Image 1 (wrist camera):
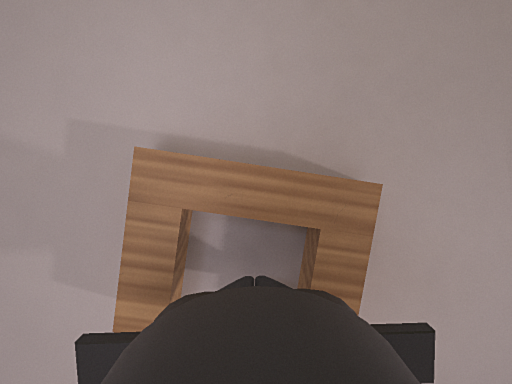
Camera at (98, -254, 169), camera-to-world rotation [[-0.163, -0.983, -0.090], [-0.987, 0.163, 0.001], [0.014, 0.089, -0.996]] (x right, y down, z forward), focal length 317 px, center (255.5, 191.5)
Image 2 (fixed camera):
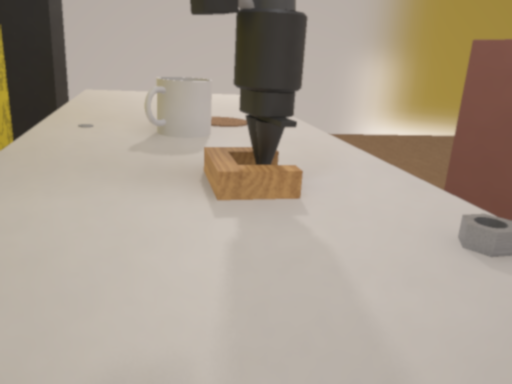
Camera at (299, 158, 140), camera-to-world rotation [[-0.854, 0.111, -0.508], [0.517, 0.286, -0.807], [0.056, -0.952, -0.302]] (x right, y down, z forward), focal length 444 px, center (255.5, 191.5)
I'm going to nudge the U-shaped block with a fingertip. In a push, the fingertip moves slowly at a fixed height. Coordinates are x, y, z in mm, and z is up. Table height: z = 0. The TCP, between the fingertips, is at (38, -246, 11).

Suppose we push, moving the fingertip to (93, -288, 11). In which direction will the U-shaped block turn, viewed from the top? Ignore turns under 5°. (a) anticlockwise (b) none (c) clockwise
a
